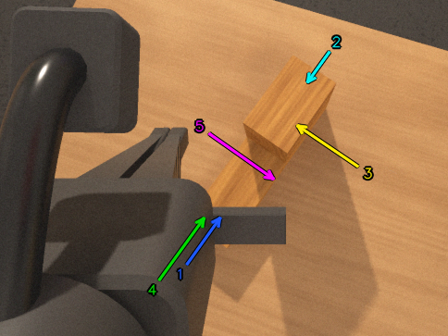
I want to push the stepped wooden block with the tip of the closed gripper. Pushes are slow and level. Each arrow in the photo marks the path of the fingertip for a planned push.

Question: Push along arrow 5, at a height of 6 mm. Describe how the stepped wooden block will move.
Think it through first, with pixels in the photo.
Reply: The push goes from [209, 133] to [272, 178].
In the photo, it goes mostly right.
The center of mass is at [275, 135]. Projected to the push's height, it's at [275, 140].
The push's line passes below the center of mass.
Pushing right, below the center of mass, turns it counterclockwise.
Answer: It slides, and turns counterclockwise by about 40° (seen from above).
